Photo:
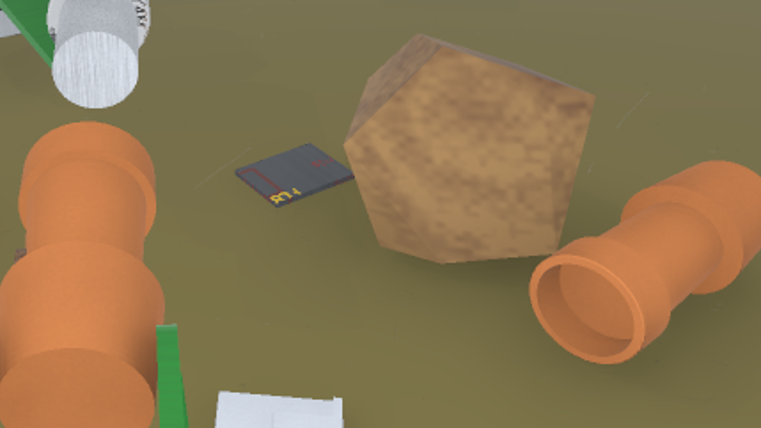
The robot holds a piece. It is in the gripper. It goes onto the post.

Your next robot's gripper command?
It's lined up and straight, so slide it straight on.
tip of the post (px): (95, 70)
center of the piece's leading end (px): (88, 177)
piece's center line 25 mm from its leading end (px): (84, 245)
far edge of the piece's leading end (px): (85, 230)
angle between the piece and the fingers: 0.0°
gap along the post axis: 5.2 cm
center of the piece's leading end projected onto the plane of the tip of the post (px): (95, 70)
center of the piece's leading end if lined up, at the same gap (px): (88, 177)
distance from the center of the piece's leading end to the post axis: 0.0 cm
